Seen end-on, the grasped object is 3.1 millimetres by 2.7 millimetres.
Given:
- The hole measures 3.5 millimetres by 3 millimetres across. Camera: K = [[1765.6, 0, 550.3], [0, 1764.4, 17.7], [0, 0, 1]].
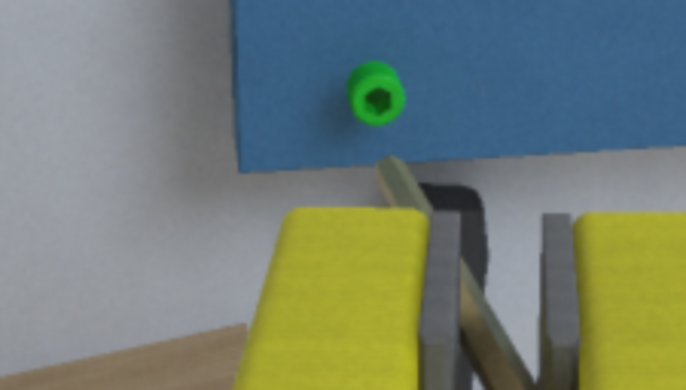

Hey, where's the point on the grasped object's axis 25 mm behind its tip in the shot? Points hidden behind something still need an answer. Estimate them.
(428, 239)

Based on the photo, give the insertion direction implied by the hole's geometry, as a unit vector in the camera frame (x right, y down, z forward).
[-0.22, -0.30, 0.93]

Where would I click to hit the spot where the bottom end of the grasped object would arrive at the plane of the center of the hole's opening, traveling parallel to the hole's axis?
(362, 91)

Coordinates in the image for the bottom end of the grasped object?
(389, 169)

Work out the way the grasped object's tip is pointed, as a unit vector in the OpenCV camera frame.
[-0.21, -0.15, 0.97]

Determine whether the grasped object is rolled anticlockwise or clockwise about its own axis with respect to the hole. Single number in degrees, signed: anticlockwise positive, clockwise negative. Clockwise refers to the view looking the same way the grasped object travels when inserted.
0

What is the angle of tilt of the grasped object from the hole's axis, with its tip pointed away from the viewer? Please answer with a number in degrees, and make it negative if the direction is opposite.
9

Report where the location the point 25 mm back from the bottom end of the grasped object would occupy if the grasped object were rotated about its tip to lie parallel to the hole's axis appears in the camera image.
(429, 283)

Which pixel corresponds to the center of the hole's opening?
(377, 101)

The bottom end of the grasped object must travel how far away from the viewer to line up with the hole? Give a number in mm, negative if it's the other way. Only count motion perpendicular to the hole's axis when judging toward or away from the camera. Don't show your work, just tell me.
2

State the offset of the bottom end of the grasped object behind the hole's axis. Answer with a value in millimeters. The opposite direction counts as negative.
-2
